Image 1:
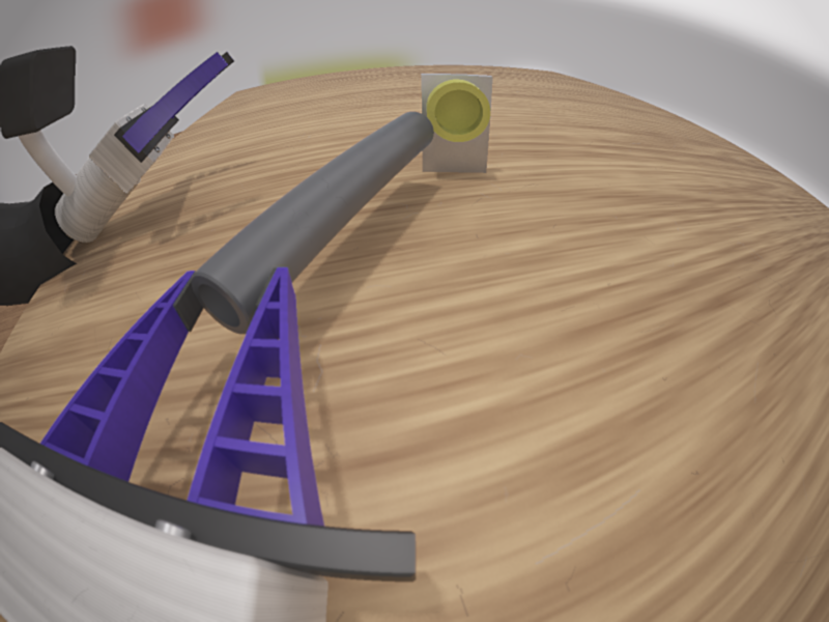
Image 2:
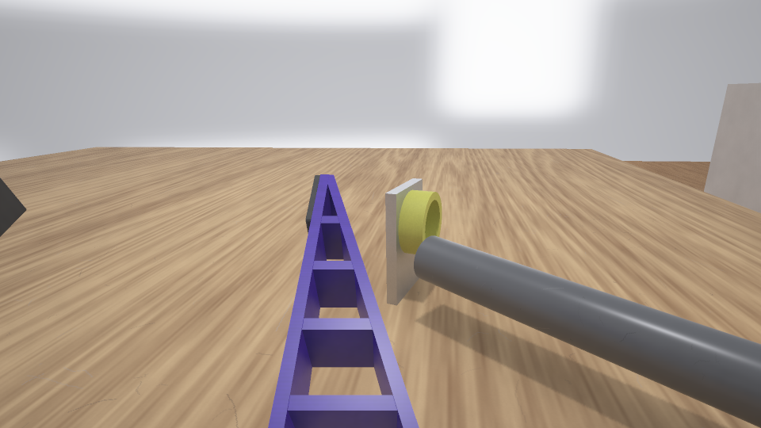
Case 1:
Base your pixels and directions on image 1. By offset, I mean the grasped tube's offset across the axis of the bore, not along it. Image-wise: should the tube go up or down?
Up
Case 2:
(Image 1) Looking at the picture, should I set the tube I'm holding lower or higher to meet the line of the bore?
higher
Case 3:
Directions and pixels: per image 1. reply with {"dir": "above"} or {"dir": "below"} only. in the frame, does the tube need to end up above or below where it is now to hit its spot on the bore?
{"dir": "above"}
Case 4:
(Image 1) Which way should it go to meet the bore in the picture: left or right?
Right
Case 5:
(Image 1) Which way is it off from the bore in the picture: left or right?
Left
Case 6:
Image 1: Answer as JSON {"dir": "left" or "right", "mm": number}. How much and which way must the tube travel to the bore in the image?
{"dir": "right", "mm": 23.6}
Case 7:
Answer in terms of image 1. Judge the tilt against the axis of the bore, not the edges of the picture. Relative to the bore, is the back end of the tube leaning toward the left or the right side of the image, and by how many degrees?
Toward the left side, 21 degrees
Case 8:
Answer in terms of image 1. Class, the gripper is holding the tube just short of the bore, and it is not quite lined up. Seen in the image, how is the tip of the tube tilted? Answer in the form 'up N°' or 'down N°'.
up 2°
